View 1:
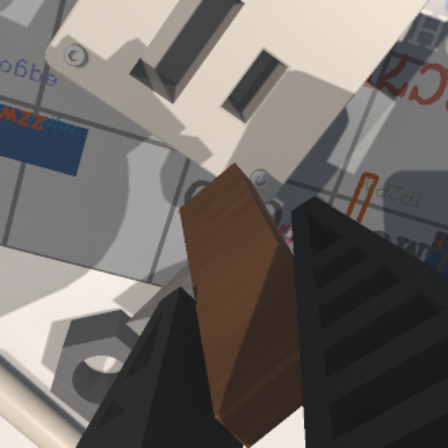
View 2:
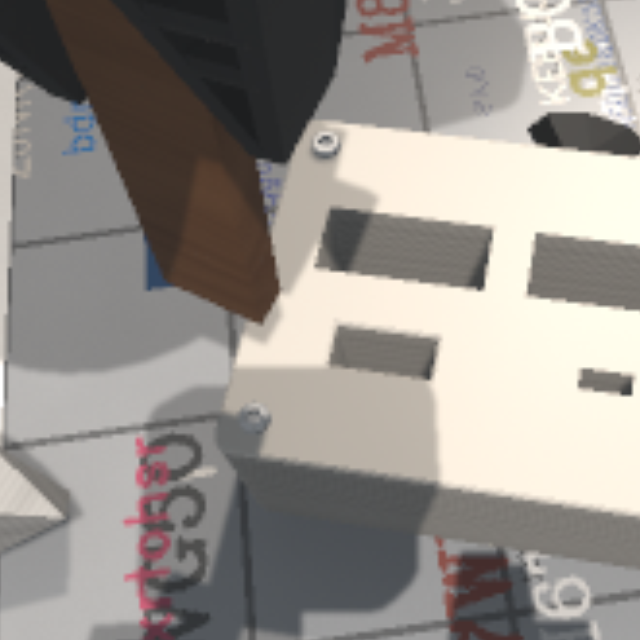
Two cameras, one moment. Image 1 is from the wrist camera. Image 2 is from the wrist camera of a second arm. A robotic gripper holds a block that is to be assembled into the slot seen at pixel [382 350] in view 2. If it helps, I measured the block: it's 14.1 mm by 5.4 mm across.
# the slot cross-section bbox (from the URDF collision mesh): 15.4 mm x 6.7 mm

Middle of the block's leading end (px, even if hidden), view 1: [215, 194]
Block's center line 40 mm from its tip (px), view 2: [164, 93]
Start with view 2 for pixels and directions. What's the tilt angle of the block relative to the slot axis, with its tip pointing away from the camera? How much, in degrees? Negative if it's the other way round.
4
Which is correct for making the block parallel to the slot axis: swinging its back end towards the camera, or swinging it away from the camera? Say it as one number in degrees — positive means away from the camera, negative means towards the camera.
4
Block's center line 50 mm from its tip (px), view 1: [261, 322]
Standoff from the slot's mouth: 18 mm
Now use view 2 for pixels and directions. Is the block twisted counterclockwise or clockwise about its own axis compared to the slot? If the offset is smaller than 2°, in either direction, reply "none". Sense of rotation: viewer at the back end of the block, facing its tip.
Clockwise
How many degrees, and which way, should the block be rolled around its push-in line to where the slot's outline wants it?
15° counterclockwise.
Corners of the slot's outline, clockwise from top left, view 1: [263, 49], [288, 67], [245, 124], [220, 107]
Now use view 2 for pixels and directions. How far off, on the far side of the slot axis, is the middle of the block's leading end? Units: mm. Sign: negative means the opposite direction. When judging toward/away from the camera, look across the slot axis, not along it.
7
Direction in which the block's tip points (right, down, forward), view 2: [-0.07, 0.36, 0.93]
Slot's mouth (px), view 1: [254, 87]
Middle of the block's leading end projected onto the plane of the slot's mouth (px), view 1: [213, 163]
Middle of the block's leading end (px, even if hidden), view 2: [223, 288]
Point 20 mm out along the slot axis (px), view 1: [263, 111]
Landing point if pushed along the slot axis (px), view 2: [252, 349]
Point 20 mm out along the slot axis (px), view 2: [369, 283]
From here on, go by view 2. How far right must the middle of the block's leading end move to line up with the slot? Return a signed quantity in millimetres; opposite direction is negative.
18
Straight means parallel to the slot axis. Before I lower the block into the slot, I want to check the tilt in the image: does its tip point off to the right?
No
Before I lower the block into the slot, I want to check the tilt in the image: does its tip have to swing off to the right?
Yes
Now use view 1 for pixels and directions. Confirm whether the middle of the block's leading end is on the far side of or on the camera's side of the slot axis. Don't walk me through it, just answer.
Far side
